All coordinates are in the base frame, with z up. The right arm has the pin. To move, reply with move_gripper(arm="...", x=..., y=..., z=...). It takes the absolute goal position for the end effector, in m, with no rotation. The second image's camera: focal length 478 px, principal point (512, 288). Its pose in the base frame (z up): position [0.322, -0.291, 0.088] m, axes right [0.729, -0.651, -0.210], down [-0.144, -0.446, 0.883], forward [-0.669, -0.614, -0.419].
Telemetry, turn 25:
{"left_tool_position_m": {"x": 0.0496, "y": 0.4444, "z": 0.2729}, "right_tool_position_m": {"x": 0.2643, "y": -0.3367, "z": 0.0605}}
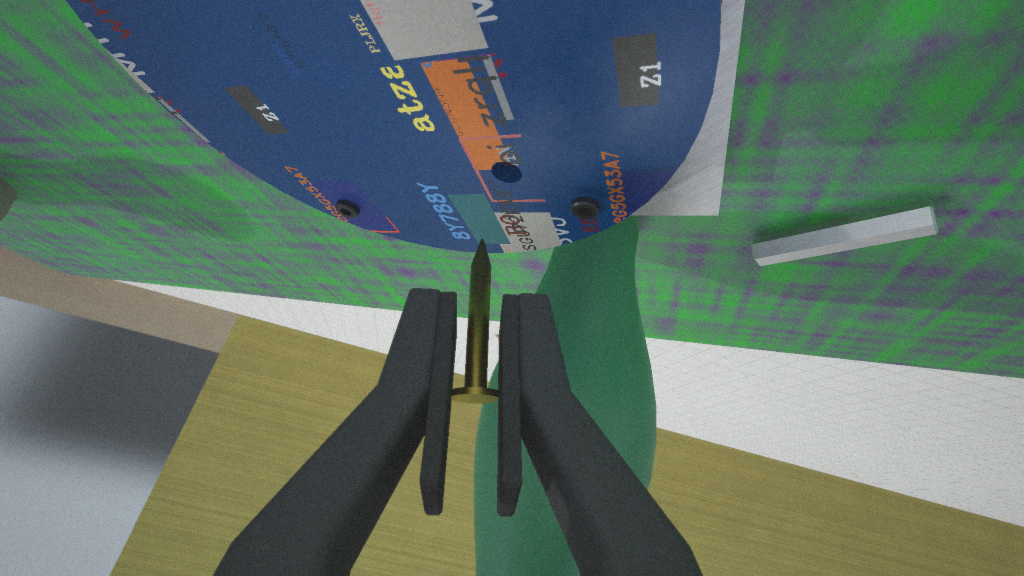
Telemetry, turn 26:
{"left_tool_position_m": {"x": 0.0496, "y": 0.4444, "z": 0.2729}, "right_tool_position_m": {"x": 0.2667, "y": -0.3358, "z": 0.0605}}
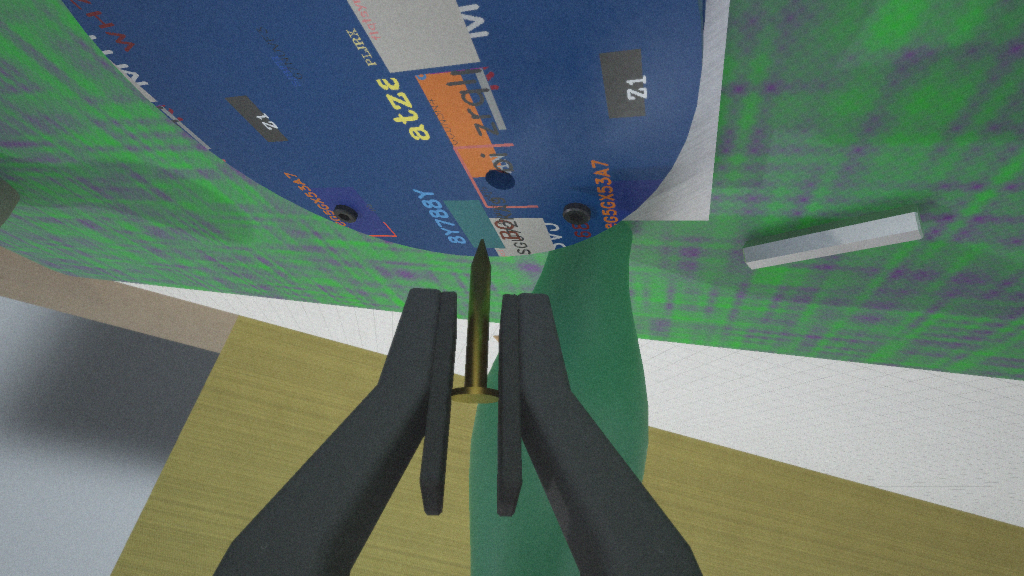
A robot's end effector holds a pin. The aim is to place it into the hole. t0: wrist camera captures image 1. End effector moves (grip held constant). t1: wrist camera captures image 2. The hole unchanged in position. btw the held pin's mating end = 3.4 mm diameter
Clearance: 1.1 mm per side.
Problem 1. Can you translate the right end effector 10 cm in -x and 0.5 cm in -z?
move_gripper(arm="right", x=0.1667, y=-0.3358, z=0.0555)
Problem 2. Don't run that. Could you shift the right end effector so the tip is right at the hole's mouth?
move_gripper(arm="right", x=0.2668, y=-0.3360, z=0.0476)
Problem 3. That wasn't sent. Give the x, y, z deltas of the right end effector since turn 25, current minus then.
{"x": 0.0024, "y": 0.0009, "z": 0.0000}
